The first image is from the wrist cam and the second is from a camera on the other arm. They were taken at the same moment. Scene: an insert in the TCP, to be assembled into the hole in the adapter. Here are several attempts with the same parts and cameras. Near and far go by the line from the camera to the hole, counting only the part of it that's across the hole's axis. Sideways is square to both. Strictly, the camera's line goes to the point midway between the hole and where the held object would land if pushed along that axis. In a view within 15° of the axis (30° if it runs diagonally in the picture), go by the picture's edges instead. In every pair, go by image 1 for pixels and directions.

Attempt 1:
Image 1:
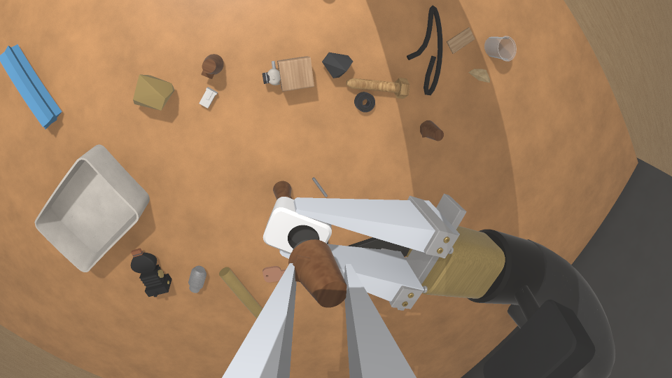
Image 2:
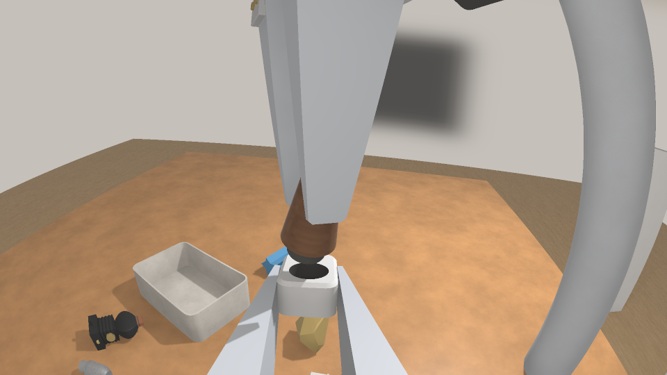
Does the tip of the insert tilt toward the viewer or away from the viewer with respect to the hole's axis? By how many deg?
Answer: Away, 4°
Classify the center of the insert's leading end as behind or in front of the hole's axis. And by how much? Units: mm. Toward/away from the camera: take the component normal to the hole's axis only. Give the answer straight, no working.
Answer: Behind, 2.1 mm
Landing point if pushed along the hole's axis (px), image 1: [306, 242]

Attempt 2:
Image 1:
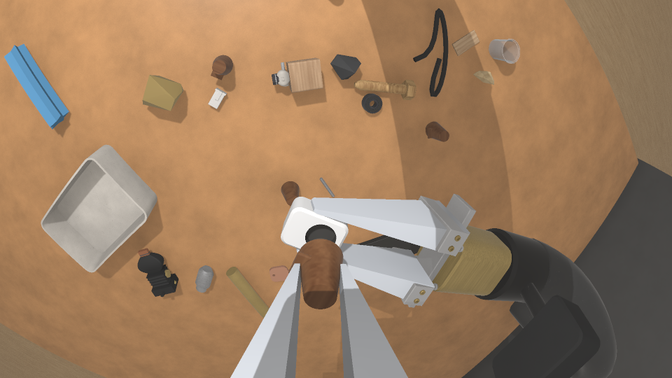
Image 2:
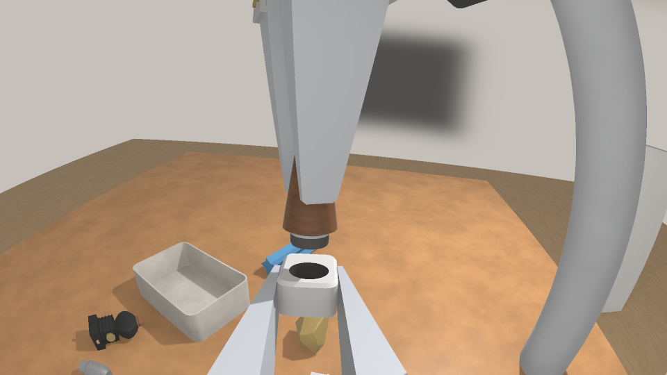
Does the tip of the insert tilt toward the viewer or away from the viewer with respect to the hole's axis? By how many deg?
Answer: 0°
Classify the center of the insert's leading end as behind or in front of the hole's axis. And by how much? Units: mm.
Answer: 0.0 mm
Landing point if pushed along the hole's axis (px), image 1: [320, 238]

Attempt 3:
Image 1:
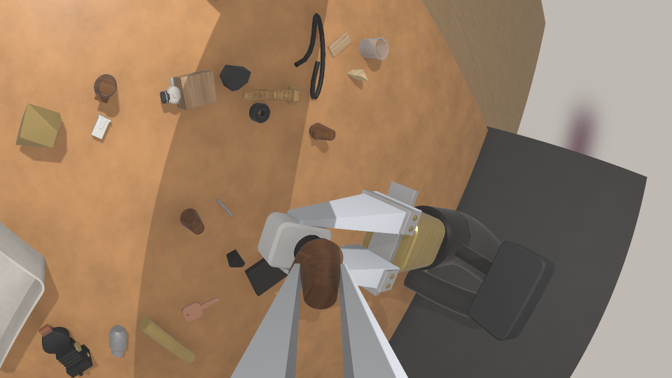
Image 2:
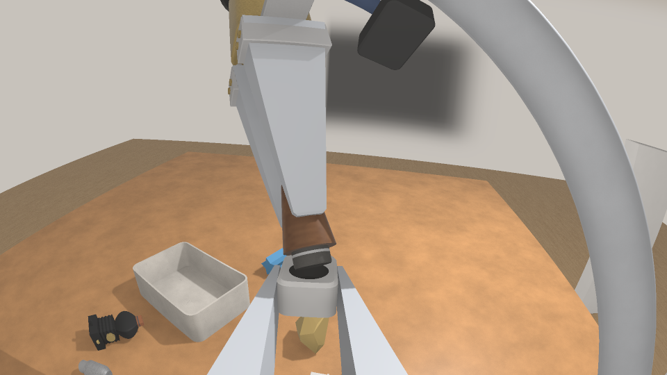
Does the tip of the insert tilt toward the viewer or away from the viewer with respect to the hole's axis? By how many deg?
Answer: Away, 19°
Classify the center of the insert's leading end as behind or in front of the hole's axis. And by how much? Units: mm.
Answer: Behind, 3.0 mm
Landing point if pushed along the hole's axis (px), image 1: [316, 247]

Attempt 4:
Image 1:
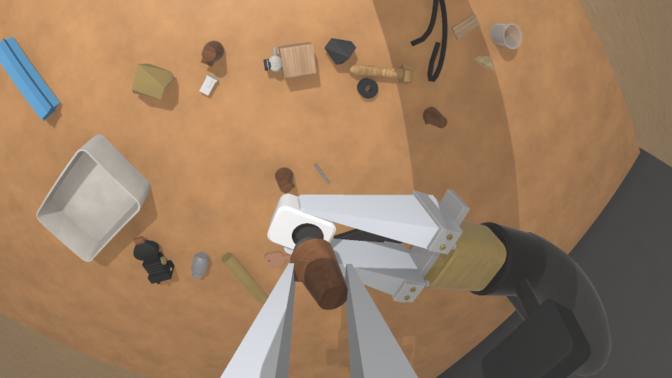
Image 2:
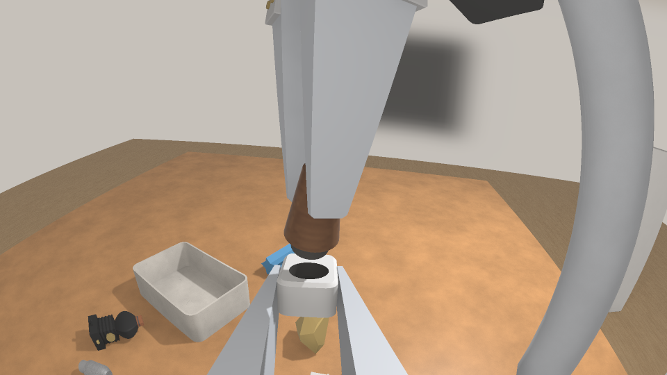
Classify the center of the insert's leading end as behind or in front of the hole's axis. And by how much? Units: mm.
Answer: Behind, 0.1 mm
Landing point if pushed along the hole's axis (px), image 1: [308, 237]

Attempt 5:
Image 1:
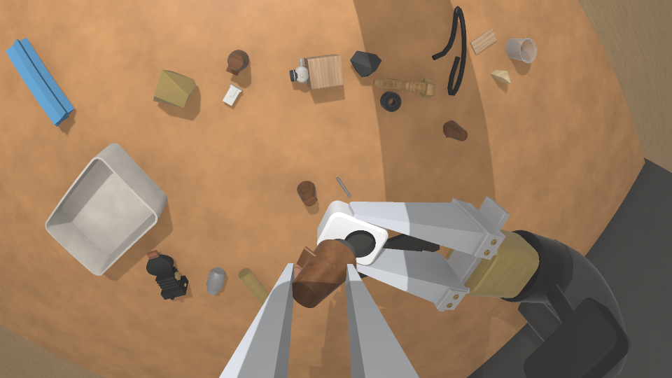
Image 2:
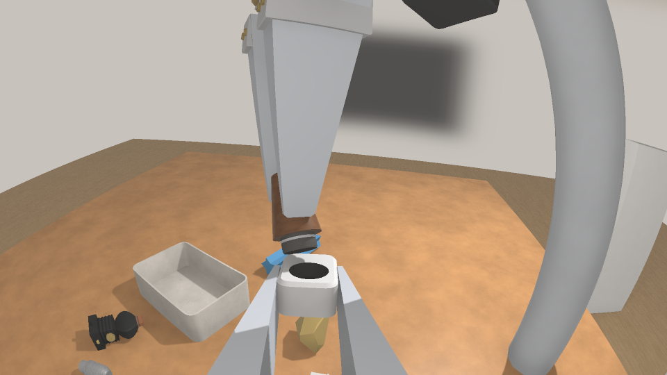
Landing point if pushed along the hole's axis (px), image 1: [341, 245]

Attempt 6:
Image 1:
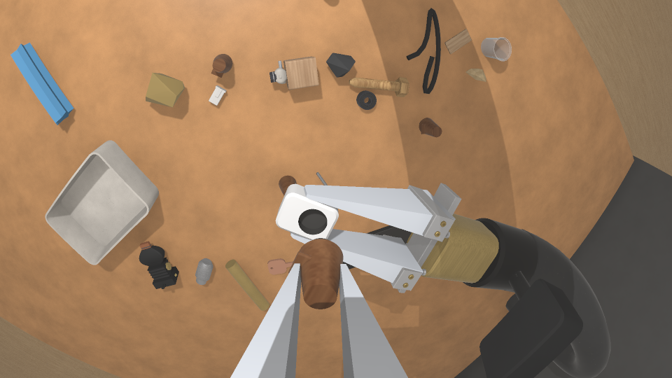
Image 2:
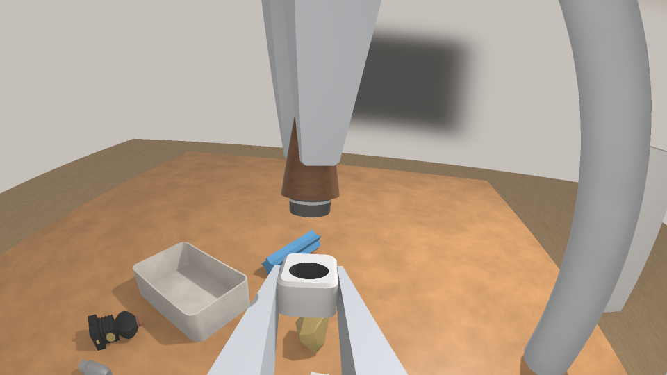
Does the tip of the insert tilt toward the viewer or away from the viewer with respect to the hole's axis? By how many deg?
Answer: 0°
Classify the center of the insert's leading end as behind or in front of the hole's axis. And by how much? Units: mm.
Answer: Behind, 2.0 mm
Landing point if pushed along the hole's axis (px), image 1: [320, 225]
